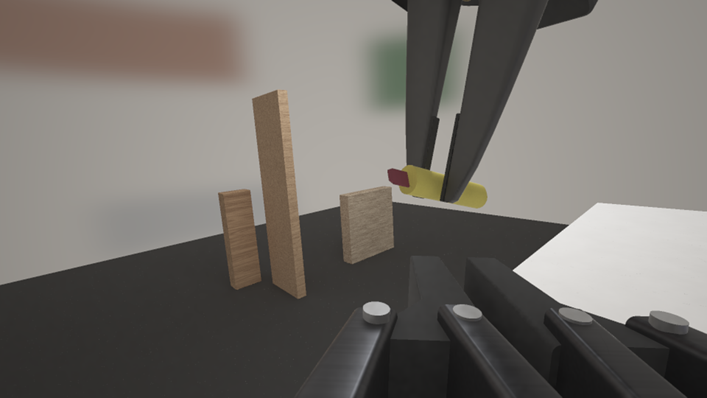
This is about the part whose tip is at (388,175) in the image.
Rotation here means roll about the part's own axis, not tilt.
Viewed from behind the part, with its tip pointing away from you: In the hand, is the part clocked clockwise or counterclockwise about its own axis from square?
clockwise

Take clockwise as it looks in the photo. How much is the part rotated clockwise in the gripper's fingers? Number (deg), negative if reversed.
-28.3

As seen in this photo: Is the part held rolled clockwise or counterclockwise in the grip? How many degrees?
counterclockwise, 28.3°

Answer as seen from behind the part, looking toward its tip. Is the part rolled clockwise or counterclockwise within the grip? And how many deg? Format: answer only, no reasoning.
clockwise, 28.3°
